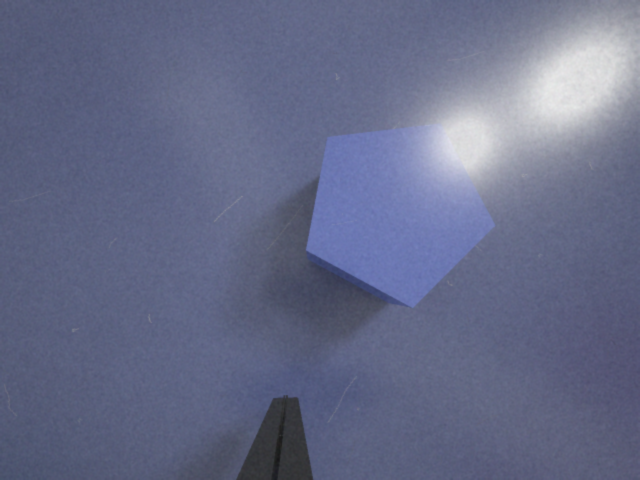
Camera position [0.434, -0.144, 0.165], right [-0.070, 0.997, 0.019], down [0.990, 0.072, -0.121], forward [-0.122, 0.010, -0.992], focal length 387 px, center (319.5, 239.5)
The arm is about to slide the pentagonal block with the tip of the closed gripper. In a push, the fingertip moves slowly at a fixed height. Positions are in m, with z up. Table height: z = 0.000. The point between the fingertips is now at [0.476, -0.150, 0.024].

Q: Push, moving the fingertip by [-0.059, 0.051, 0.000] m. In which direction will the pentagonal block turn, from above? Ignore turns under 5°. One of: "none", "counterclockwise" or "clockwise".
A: counterclockwise

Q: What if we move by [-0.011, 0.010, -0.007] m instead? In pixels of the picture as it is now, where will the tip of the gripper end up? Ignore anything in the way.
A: [317, 374]

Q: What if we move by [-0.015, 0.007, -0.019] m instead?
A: [311, 354]

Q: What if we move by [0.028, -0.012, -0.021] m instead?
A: [252, 463]

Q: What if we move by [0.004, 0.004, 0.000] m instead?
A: [297, 420]

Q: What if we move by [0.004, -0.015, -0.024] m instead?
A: [253, 397]
